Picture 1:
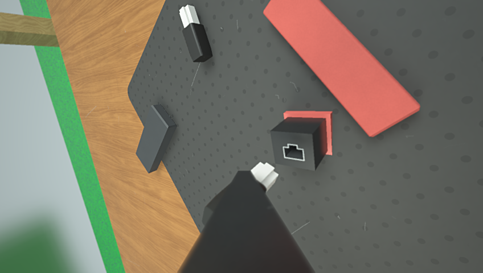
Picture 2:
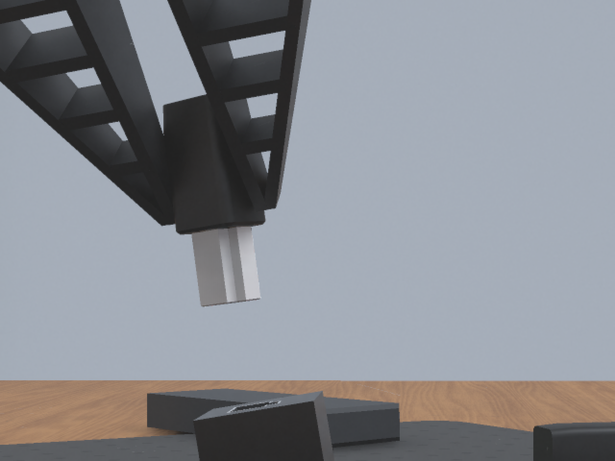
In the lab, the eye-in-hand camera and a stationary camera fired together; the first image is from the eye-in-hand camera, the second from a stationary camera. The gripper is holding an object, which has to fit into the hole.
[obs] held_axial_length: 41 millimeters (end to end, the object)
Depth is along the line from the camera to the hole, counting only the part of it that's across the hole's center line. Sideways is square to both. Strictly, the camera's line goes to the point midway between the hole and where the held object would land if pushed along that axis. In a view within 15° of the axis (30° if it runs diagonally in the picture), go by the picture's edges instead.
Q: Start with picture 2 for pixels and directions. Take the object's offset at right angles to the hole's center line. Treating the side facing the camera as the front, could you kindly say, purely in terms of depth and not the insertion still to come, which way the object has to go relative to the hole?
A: Toward the front
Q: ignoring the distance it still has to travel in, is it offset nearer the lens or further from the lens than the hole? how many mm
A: further from the lens, 5.9 mm
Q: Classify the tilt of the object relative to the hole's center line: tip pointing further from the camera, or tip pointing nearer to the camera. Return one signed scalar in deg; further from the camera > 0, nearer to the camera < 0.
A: 0
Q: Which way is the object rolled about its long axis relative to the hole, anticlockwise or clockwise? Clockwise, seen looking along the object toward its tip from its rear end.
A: Clockwise
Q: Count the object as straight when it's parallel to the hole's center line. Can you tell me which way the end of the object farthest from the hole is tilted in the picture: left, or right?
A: Right
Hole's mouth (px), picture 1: (293, 153)
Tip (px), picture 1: (267, 172)
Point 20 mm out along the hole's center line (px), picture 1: (277, 171)
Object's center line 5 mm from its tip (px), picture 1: (262, 177)
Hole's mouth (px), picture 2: (250, 407)
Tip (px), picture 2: (231, 303)
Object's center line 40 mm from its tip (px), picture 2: (205, 107)
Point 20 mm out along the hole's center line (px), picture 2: (233, 306)
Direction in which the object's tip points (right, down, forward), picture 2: [0.13, 0.99, -0.05]
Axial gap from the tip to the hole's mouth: 20.8 mm
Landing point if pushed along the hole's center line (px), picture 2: (248, 405)
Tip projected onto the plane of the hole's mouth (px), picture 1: (284, 153)
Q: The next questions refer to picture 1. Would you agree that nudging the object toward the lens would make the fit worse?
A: No
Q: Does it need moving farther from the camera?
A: No.
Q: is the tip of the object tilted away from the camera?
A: yes
